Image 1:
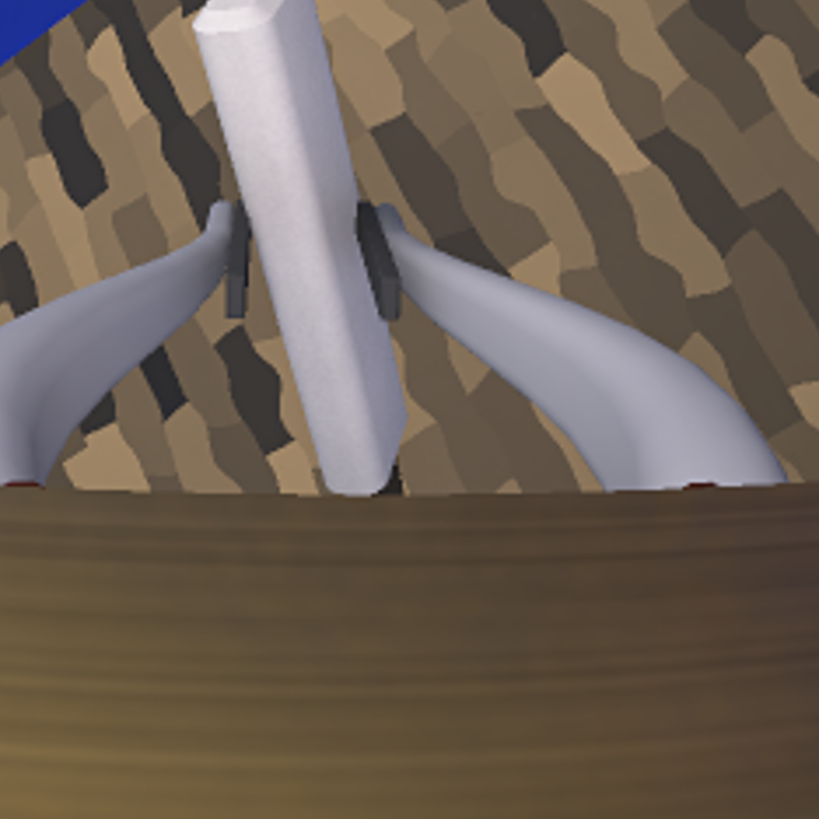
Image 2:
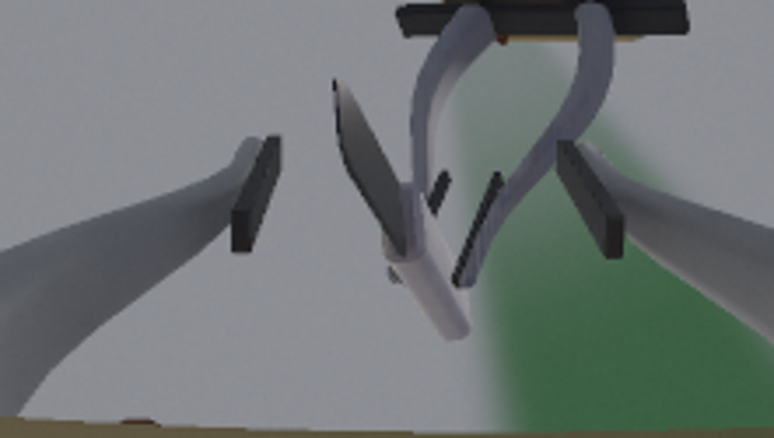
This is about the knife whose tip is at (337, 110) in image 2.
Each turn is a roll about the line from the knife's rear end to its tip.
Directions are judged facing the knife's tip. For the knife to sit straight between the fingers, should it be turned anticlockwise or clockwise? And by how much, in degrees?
17° clockwise
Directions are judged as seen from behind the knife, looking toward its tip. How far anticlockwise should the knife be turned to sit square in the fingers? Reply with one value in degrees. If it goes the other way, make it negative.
17
